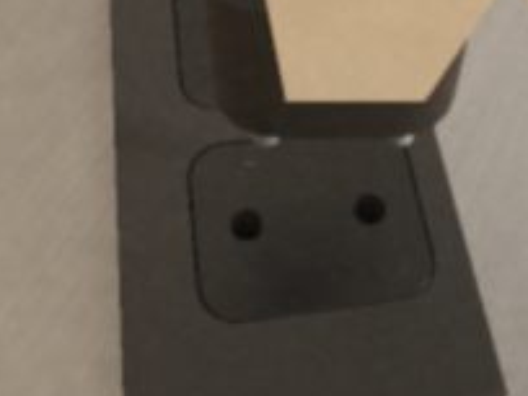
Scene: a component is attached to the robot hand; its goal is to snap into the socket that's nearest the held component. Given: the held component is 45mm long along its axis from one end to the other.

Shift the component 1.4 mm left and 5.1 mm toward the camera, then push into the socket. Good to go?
No. Tilt the component's top 3.6° right and 3.6° away from the camera, pivoting on its tip. Twist it 9.3° counterclockwise, as seen from its top. Then make that move, and slide it straight in.
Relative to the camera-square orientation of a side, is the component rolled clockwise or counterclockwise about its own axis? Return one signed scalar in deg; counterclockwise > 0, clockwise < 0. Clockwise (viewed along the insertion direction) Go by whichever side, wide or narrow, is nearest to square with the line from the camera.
2.9
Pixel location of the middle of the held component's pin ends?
[332, 133]
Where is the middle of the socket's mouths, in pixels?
[308, 216]
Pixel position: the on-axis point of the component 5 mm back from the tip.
[333, 117]
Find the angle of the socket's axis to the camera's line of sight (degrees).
25.7°
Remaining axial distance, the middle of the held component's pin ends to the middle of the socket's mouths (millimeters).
16.5 mm
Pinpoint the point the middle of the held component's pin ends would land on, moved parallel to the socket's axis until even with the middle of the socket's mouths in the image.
[322, 187]
